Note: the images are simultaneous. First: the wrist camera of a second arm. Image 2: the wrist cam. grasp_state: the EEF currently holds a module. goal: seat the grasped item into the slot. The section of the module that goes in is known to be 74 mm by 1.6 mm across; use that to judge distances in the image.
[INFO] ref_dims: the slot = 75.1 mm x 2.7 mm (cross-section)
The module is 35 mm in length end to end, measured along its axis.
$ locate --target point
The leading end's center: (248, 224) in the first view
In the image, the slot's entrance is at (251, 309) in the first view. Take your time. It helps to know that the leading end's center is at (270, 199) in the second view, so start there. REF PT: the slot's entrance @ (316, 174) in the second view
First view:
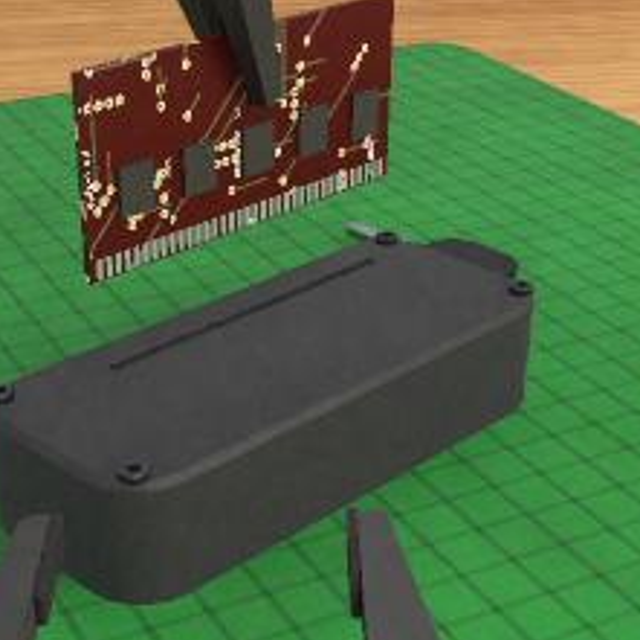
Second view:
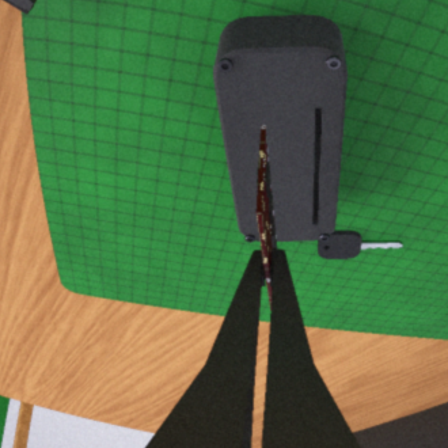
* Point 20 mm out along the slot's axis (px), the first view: (251, 218)
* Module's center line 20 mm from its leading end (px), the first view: (247, 116)
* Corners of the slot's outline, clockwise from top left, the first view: (107, 365), (367, 258), (376, 261), (116, 369)
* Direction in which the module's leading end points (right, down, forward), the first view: [-0.01, 0.86, 0.51]
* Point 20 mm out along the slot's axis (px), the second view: (318, 209)
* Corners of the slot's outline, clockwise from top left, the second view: (315, 109), (322, 109), (318, 224), (312, 224)
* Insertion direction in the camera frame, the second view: [-0.01, -0.81, 0.59]
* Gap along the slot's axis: 0.029 m
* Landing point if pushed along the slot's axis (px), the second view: (272, 144)
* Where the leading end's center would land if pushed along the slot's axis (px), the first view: (249, 368)

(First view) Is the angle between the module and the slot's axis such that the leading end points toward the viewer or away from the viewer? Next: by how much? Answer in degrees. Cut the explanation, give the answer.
0°

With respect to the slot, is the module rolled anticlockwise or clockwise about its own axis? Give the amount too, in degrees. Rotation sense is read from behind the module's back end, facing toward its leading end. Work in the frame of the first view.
Anticlockwise, 1°

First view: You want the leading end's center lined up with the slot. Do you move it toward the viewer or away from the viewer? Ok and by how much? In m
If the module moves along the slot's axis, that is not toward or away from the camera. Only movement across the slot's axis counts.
Away, 0.026 m

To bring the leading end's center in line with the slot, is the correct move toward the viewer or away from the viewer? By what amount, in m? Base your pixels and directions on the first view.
Away, 0.026 m

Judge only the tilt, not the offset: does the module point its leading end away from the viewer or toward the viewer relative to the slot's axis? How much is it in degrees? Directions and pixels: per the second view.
0°
